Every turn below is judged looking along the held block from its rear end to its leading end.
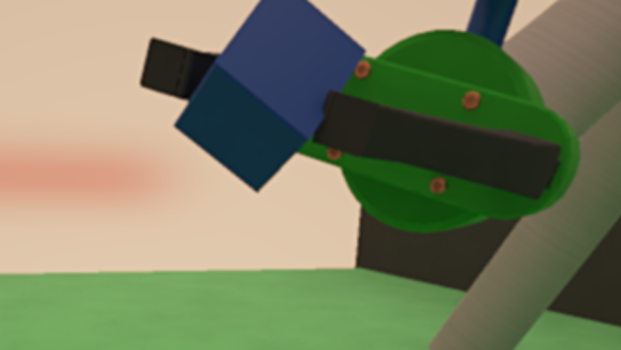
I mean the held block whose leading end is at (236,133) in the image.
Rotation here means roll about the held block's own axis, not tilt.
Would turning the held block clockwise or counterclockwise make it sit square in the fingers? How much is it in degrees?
clockwise, 32°
